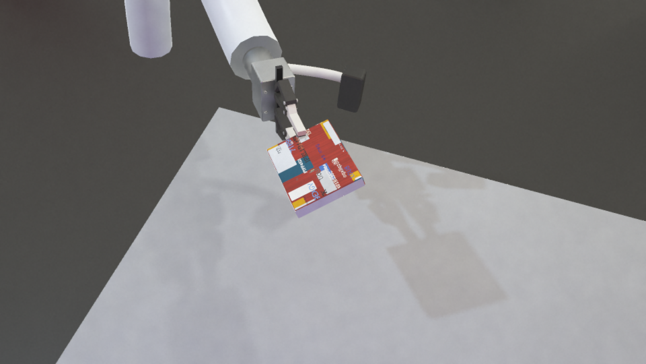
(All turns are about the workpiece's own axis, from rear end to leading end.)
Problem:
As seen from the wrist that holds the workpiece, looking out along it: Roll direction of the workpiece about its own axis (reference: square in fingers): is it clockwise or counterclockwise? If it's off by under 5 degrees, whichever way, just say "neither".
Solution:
Clockwise
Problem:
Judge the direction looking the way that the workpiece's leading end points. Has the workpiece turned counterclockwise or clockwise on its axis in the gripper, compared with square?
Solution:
Clockwise
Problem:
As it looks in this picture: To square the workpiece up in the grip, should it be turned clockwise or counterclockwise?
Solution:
Clockwise
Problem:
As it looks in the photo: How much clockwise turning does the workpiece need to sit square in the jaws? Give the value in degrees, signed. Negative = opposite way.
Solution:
20
